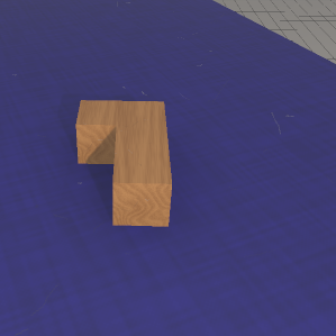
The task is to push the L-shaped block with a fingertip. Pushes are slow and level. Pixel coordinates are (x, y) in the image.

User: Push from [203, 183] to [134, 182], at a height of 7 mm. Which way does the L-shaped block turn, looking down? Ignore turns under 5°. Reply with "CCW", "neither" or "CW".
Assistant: CW
